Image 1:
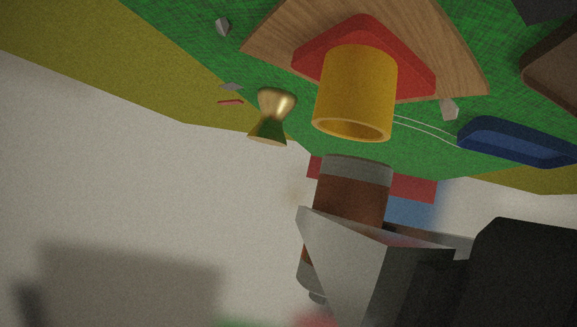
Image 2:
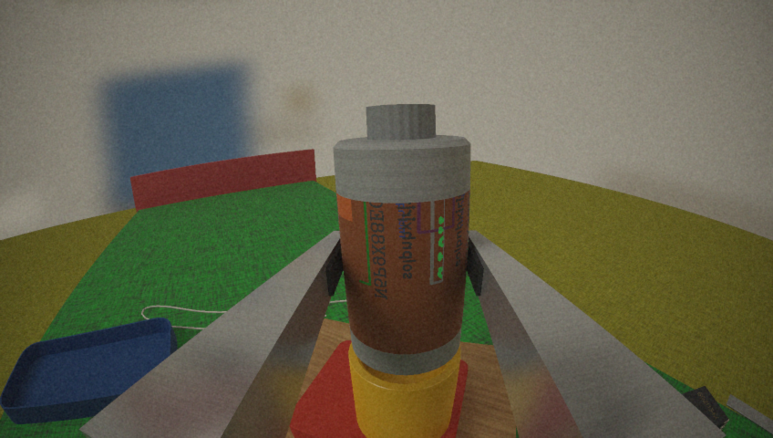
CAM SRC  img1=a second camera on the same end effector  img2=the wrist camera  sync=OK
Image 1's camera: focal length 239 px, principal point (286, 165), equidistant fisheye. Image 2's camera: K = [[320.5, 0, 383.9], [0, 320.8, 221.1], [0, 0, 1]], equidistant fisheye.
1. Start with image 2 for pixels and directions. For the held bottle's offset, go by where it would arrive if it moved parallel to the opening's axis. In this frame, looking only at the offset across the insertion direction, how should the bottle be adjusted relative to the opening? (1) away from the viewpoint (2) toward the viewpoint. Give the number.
1
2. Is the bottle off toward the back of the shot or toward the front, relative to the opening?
Toward the front
